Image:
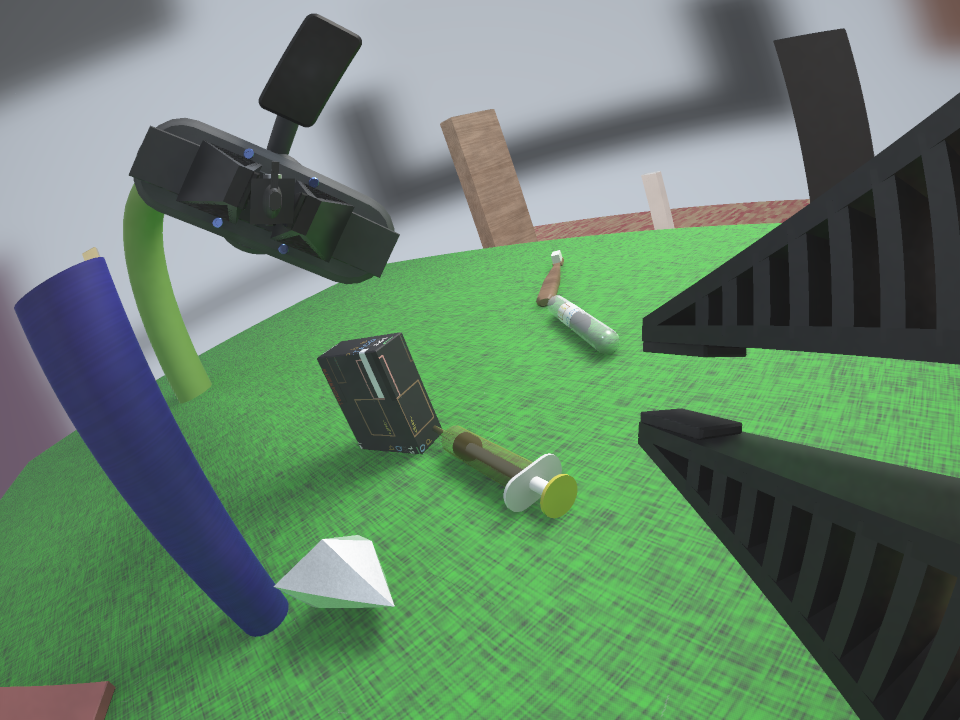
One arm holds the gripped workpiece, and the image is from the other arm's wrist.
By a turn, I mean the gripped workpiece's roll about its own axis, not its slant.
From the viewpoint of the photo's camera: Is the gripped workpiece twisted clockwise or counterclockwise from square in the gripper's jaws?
counterclockwise
